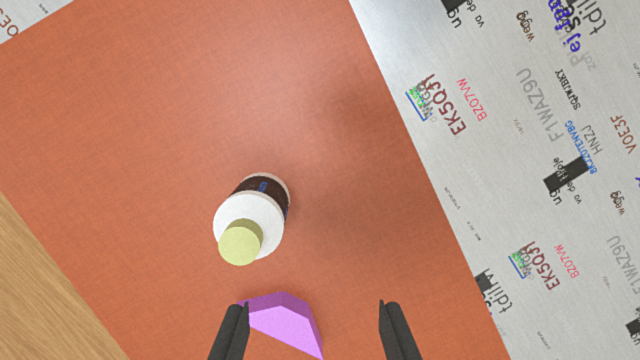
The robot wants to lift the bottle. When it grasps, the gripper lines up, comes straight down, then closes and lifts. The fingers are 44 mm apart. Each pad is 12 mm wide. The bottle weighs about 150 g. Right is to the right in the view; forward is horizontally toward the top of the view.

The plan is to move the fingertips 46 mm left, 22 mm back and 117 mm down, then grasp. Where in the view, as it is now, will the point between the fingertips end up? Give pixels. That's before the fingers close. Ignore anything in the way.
(246, 239)

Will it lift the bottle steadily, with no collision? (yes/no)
yes
